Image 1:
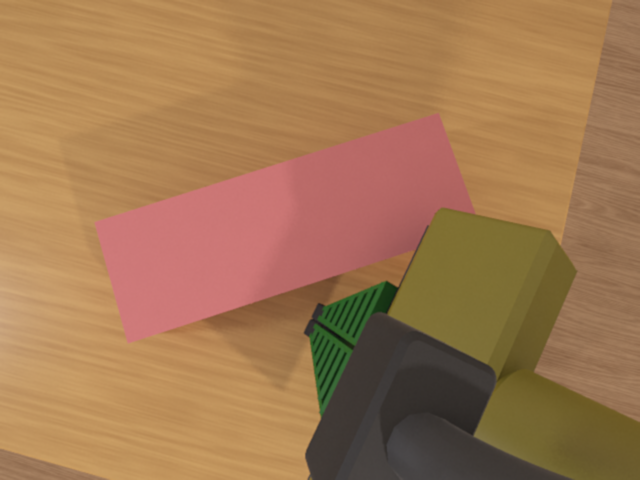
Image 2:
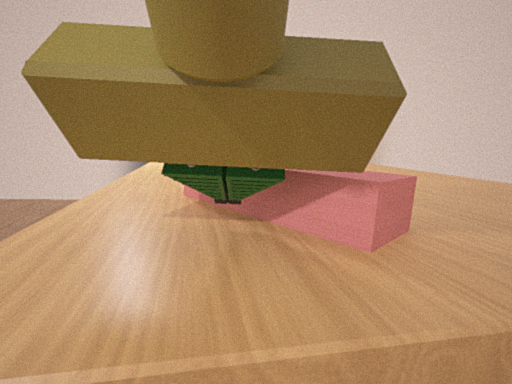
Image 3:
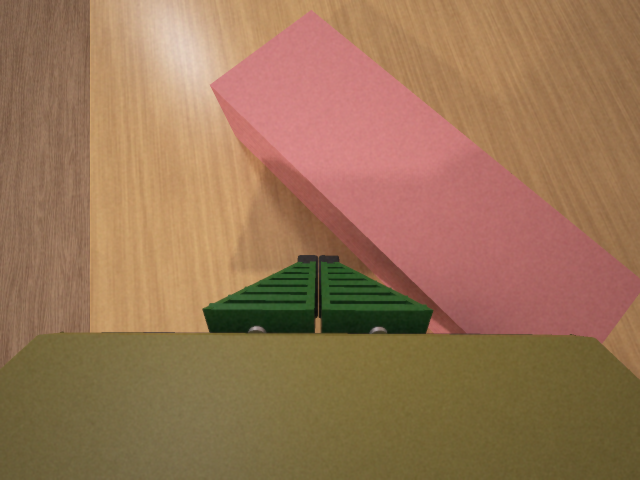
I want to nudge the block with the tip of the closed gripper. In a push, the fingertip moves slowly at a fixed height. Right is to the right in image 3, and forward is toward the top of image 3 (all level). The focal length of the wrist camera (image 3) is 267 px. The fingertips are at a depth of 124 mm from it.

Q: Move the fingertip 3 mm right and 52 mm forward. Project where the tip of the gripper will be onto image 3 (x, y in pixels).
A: (324, 166)

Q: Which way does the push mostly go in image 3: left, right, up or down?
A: up

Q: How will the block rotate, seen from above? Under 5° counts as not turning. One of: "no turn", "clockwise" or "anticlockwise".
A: clockwise

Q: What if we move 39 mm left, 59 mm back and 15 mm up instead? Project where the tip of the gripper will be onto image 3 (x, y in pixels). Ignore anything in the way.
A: (208, 429)
